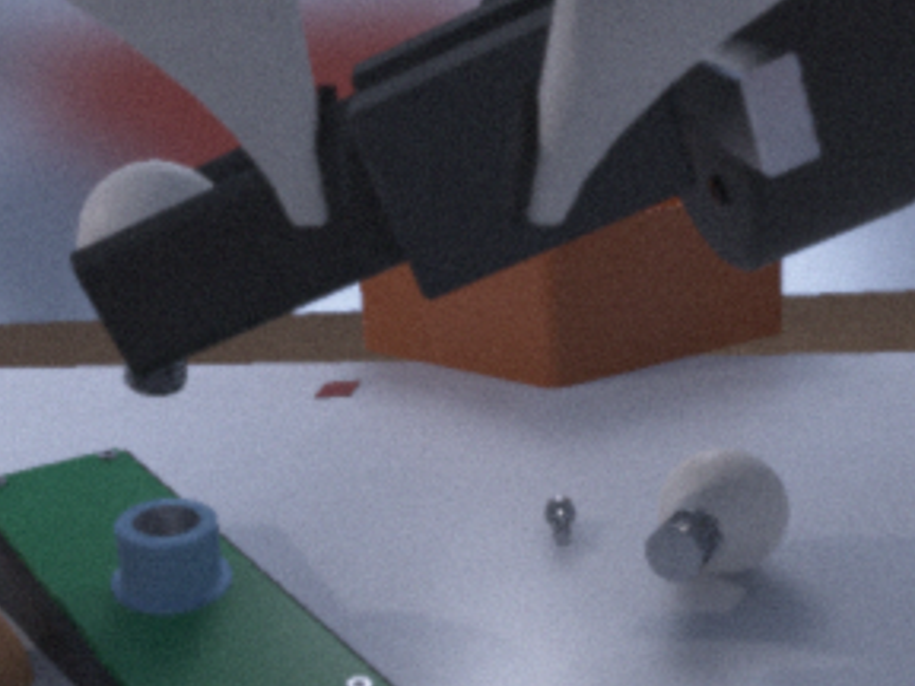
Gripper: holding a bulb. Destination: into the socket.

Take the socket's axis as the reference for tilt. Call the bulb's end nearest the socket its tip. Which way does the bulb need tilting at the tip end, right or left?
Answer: Right
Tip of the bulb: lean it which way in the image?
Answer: Right
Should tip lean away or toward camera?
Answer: toward
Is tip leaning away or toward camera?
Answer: away
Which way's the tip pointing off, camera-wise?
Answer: Away from the camera.
